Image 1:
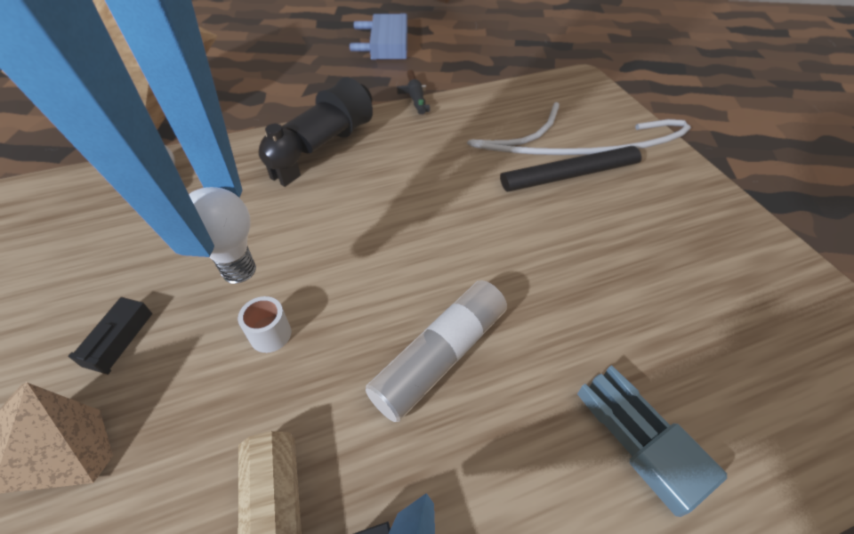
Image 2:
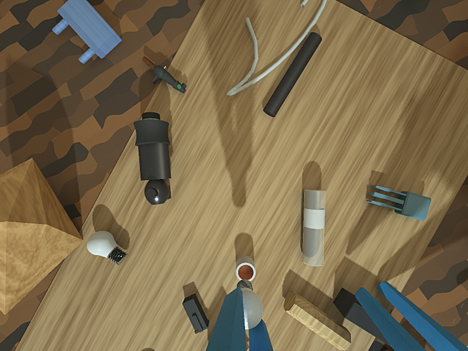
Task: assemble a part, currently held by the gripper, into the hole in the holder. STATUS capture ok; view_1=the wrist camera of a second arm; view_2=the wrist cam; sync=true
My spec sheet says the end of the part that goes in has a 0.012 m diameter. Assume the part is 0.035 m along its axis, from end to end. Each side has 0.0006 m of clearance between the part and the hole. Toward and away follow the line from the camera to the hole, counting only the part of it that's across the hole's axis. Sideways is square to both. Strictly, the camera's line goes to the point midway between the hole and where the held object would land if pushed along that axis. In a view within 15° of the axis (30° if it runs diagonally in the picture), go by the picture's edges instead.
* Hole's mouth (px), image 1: [260, 314]
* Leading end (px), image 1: [239, 270]
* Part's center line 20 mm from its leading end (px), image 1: [220, 232]
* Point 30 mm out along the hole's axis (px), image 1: [235, 265]
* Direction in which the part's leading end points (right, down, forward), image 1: [-0.02, 0.61, 0.79]
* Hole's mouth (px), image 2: [245, 272]
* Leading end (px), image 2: [244, 286]
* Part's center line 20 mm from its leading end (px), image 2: [245, 303]
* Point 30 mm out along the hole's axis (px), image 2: [247, 292]
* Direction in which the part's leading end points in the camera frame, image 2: [0.00, -0.01, 1.00]
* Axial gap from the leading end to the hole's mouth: 24.7 mm
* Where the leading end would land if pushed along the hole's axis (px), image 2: [243, 271]
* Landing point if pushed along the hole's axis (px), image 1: [259, 310]

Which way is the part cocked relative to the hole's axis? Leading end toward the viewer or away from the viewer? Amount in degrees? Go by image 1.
1° away

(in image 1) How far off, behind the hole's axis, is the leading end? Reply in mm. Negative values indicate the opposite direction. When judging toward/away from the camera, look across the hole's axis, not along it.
2.1

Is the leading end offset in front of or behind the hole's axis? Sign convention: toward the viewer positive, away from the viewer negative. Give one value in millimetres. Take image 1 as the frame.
-2.1

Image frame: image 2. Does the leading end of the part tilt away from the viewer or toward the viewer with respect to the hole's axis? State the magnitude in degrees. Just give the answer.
0°
